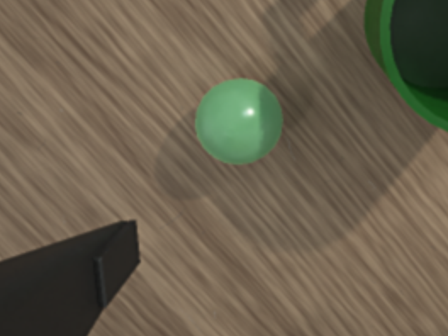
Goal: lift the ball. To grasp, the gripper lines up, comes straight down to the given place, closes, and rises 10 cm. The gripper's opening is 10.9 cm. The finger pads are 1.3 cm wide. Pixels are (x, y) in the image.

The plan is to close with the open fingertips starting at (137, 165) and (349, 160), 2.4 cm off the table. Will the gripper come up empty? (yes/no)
yes
